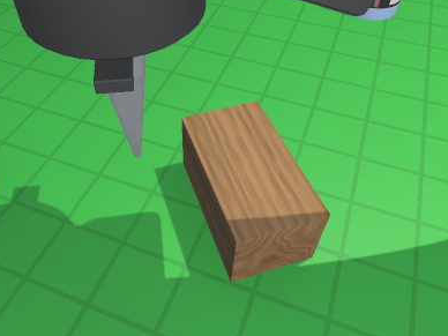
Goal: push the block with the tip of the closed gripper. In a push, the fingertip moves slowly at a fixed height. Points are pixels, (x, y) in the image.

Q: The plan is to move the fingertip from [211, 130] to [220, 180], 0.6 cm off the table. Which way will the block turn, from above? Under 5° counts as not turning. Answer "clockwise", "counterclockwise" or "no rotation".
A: counterclockwise
